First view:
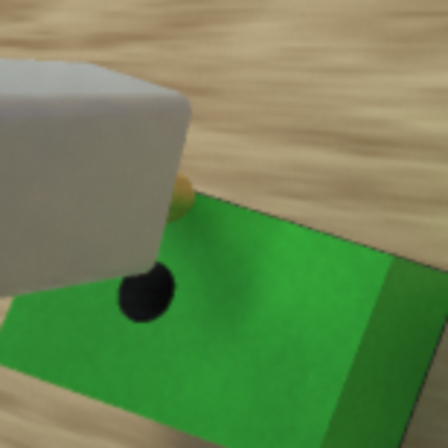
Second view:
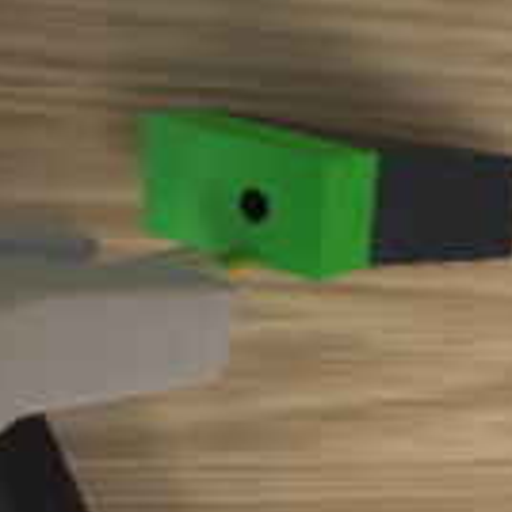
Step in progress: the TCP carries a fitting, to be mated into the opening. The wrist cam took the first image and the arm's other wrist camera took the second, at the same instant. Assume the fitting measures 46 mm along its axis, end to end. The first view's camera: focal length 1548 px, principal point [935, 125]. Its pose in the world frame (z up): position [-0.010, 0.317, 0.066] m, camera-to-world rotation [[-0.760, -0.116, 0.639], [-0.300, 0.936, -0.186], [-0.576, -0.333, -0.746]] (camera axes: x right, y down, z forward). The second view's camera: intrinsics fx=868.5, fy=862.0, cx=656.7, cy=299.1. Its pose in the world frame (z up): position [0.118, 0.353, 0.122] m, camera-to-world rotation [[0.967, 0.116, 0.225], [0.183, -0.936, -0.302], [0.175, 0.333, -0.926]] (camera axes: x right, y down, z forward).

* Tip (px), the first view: [175, 200]
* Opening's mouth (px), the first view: [146, 291]
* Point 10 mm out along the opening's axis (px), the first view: [38, 268]
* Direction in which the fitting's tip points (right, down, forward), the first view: [0.14, 0.28, 0.95]
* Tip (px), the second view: [249, 257]
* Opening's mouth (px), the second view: [254, 205]
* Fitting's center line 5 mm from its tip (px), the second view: [217, 267]
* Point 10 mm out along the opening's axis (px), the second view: [186, 218]
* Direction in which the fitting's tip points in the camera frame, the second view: [0.30, -0.28, 0.91]
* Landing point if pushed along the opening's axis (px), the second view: [253, 256]
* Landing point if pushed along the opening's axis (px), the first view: [180, 202]
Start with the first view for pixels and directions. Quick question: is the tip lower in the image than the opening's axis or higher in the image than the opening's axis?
Higher
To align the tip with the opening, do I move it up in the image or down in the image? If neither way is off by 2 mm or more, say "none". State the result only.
Down
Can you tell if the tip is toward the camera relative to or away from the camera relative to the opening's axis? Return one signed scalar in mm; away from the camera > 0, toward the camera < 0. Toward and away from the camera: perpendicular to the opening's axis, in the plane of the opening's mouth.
0
